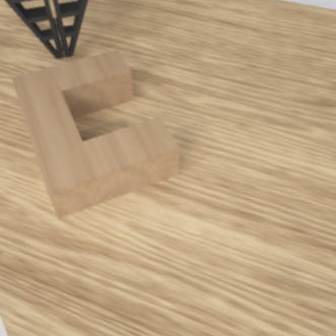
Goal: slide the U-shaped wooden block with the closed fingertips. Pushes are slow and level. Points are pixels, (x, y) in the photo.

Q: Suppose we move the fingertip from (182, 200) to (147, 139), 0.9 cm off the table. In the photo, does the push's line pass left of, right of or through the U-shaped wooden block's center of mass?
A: Right of it

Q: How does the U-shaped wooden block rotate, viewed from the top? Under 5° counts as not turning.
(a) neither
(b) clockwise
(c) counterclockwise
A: c
